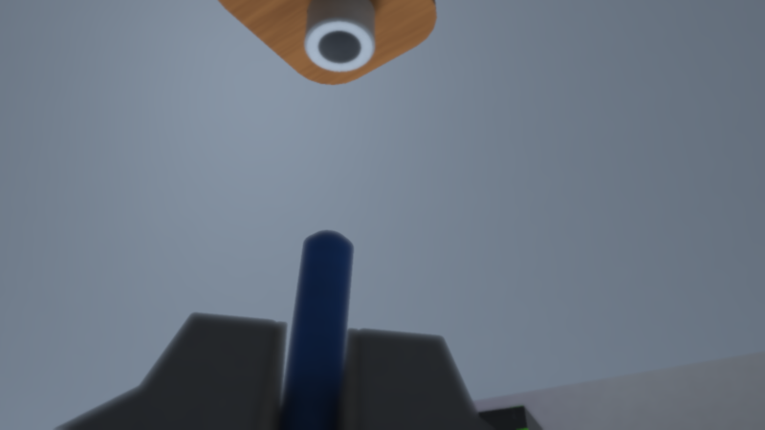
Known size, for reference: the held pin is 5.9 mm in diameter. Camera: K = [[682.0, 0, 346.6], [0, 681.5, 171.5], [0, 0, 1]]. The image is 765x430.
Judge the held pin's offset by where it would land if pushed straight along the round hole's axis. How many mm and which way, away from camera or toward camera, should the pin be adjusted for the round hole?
1.3 mm away from the camera.

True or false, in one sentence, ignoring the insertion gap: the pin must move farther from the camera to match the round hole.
True, it must move farther from the camera.

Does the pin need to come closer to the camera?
No.

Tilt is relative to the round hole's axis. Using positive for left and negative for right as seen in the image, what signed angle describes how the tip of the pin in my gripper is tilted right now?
-3°

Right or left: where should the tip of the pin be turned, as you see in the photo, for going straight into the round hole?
left

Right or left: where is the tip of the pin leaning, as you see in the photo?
right
